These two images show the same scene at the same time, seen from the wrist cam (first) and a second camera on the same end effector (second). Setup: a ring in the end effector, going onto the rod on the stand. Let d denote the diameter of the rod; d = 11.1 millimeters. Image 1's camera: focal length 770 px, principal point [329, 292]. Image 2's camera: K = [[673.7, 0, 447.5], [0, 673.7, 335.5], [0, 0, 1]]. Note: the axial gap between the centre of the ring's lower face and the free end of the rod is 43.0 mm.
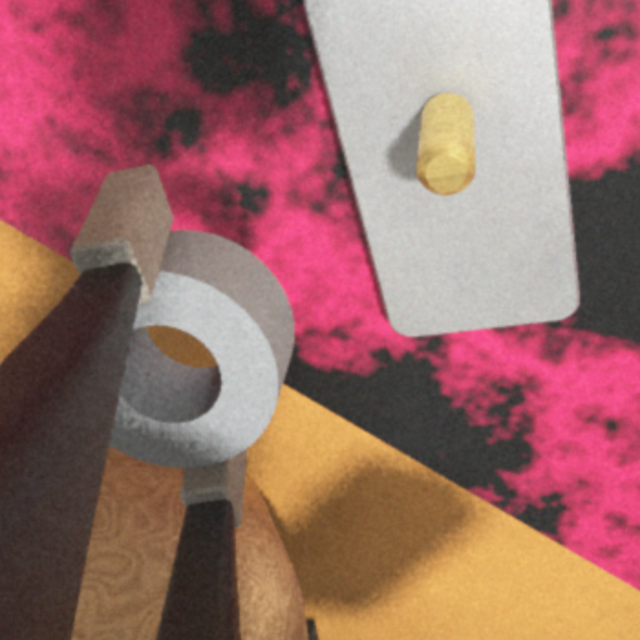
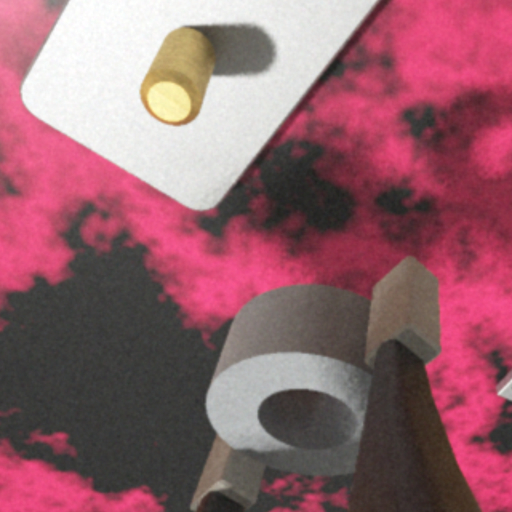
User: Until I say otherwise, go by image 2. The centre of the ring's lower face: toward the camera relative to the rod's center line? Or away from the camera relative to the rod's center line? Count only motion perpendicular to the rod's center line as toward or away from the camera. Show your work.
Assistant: Image 2: leading end at [322, 351], rod at [169, 101]
Image 1: leading end at [194, 323], rod at [445, 173]
Let g be the gap along the axis, d the offset away from image 2's camera, and s the offset to the right in image 2
s ≈ 32.1 mm
In image 2 it looks 26.8 mm out along the axis: 0.42 g + 0.88 d - 0.24 s = 26.8
In image 1 it looks 23.0 mm out along the axis: 0.45 g - 0.72 d + 0.53 s = 23.0
Solving: g = 43.1 mm, d = 18.6 mm
=> Away

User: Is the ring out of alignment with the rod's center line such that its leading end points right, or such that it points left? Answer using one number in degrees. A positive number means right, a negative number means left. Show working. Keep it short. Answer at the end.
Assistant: Leading end at [322, 351]
10 mm back along its center line: [312, 396]
If it were straight, that would be at [322, 392]
The difference has a component of 8.5 px left
At about 6.24 px/mm, that's 8.5 / 6.24 = 1.4 mm
Its tail end leans asin(1.4 / 10) = 8° that way, so its leading end points right
=> 8

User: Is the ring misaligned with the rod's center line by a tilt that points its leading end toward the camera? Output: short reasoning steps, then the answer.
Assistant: If it were straight, the ring would be seen about 42° from end-on
It's seen about 48° from end-on
Its tail end leans 48 - 42 = 6° away from the camera, so its leading end points toward the camera
=> Yes

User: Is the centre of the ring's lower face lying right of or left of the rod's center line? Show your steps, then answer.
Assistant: Leading end at [322, 351], rod at [169, 101]
Gap along the axis ≈ 43.0 mm
Pushed straight on, it lands at [320, 220]
Its miss has a component of 166.1 px right
Scale that way ≈ 5.17 px/mm
Offset = 166.1 / 5.17 = 32.1 mm
=> Right

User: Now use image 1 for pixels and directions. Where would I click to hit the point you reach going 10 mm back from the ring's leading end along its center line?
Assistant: [176, 357]

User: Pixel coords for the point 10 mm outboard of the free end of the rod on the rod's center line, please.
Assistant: [444, 199]

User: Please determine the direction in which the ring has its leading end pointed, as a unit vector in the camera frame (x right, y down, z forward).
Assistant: [0.11, -0.43, 0.90]

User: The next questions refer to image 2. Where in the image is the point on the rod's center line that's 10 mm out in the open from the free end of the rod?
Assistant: [160, 124]

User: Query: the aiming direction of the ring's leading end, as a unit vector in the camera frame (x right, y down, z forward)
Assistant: [0.02, -0.71, 0.71]

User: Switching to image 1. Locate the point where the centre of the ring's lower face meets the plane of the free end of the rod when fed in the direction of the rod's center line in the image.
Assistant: [255, 190]

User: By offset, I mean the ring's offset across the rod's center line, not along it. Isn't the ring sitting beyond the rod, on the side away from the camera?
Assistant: Yes

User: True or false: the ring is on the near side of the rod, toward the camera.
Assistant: False
